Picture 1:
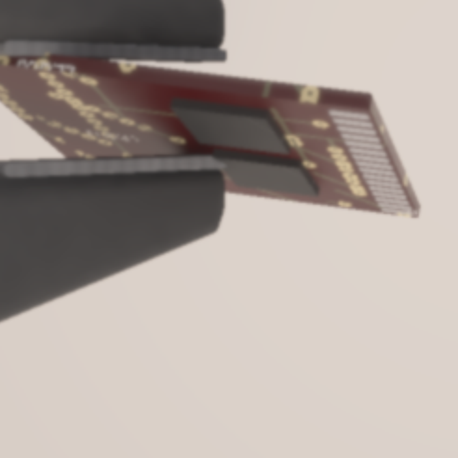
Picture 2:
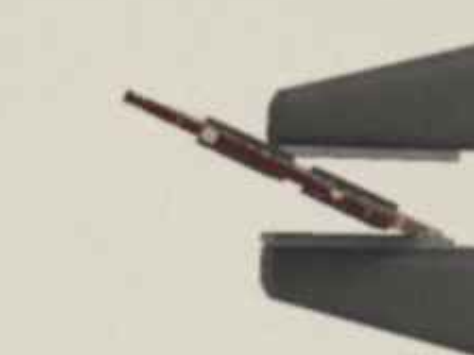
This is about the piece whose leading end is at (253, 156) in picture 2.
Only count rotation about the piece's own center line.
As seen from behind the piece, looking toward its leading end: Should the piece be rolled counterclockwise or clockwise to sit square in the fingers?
clockwise
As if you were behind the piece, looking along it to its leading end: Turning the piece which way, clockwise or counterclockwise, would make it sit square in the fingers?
clockwise
